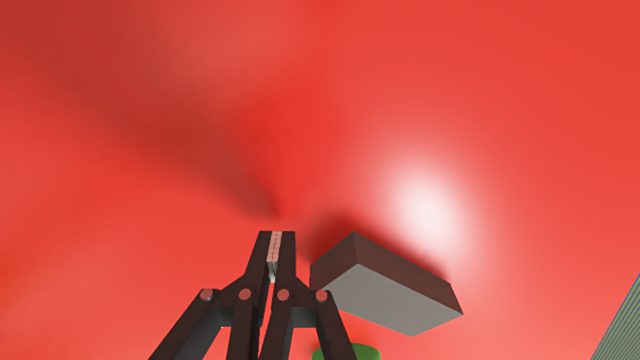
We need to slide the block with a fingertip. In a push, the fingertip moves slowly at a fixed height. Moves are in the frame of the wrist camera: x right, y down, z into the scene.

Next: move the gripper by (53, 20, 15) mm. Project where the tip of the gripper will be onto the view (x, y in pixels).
(372, 269)

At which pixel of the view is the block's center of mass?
(385, 290)

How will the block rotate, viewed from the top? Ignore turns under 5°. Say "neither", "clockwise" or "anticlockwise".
clockwise
